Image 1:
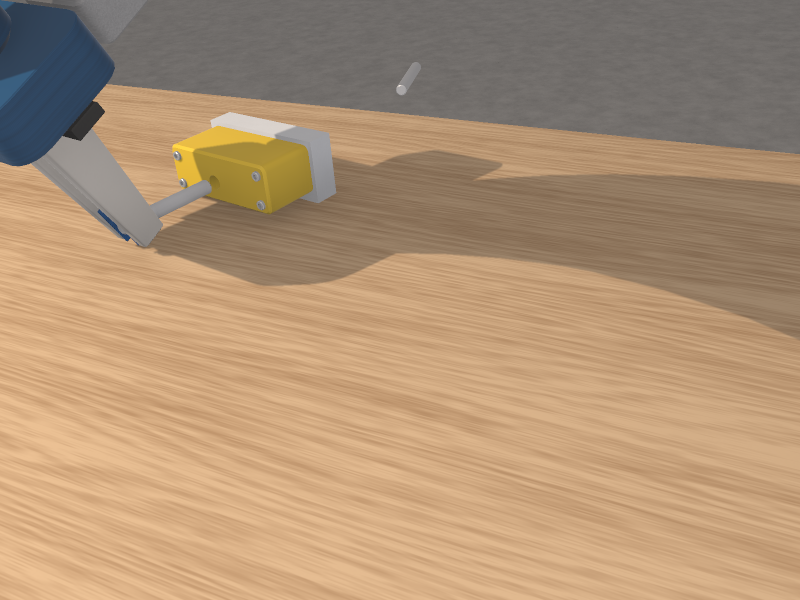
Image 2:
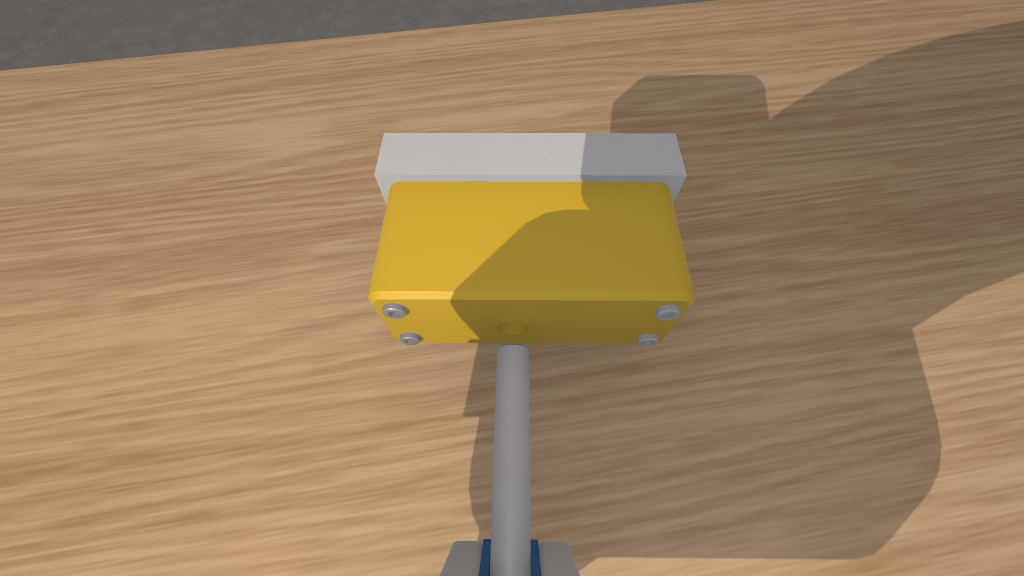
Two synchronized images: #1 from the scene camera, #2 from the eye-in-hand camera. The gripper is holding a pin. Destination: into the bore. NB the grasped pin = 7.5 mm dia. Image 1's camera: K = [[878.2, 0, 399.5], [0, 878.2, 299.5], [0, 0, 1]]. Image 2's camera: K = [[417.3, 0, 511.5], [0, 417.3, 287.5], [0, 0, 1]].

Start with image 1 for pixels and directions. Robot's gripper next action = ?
It's lined up and straight, so push it straight in.
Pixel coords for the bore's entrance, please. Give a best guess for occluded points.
(214, 182)
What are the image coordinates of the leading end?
(207, 186)
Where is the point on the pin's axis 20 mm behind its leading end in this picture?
(177, 200)
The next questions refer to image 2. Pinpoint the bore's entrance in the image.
(513, 328)
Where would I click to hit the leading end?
(512, 348)
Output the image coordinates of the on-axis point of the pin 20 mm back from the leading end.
(511, 437)
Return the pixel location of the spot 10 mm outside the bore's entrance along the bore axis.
(512, 368)
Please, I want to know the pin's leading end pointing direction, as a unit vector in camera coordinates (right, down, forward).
[0.01, -0.87, 0.49]
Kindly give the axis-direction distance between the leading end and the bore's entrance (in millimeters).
5
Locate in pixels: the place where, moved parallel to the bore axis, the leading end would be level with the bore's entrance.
(513, 328)
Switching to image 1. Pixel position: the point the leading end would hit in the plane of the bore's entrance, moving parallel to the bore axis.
(214, 182)
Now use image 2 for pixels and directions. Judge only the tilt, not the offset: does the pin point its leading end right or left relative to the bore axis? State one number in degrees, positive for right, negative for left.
0
